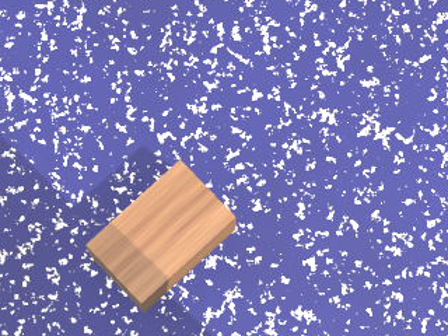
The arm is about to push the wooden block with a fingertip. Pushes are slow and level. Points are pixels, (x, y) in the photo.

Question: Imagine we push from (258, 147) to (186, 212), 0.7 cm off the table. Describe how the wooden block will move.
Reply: It slides along with almost no turn.
